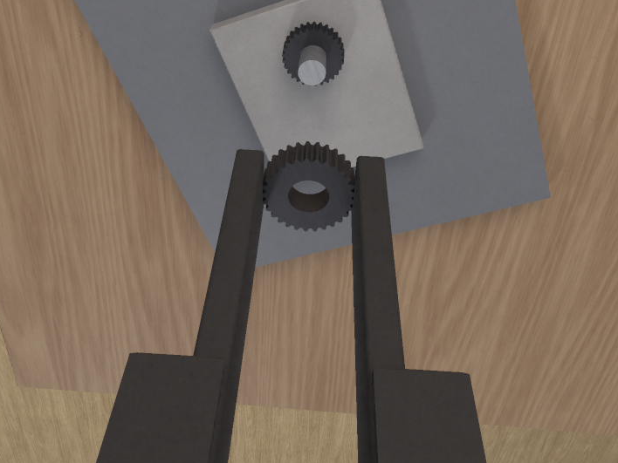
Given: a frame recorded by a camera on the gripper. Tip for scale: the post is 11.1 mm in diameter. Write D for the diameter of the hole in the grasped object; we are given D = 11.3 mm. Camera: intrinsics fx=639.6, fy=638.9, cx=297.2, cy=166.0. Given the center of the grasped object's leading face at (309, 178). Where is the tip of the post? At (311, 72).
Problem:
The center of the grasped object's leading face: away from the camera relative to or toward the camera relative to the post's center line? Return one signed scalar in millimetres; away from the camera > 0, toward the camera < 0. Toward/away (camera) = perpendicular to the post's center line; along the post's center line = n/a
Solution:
-6.6
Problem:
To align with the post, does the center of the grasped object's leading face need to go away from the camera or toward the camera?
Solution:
away
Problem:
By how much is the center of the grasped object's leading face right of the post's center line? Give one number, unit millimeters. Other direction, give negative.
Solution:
1.9
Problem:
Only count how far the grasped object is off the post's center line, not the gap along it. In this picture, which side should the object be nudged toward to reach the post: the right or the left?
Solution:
It should be nudged toward the left.
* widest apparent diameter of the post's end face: 28 px
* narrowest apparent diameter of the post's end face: 25 px
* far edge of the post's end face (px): (310, 85)
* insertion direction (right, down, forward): [0.05, -0.55, 0.83]
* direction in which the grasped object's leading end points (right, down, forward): [0.05, -0.60, 0.80]
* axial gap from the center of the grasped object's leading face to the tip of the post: 83.6 mm
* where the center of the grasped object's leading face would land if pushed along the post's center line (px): (317, 57)
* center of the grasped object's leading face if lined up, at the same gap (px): (301, 197)
